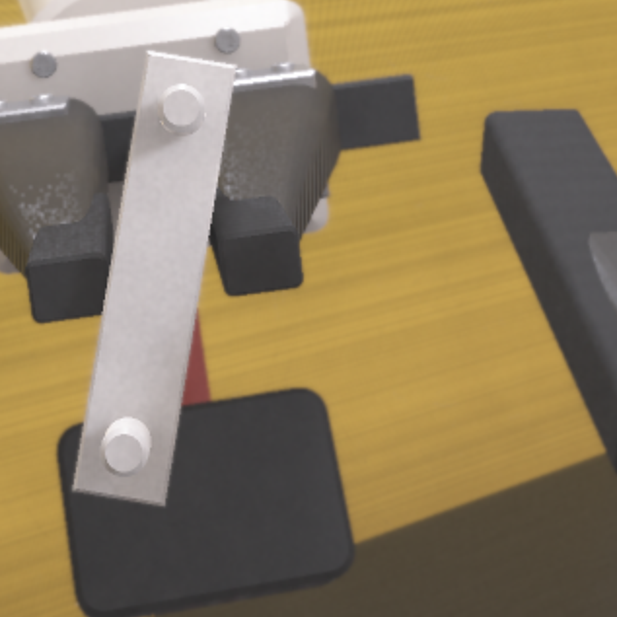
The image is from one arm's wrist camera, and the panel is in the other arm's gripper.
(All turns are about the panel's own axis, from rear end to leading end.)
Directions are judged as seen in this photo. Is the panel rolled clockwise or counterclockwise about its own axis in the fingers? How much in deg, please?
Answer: clockwise, 17.1 degrees
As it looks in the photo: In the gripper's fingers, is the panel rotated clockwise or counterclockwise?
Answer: clockwise
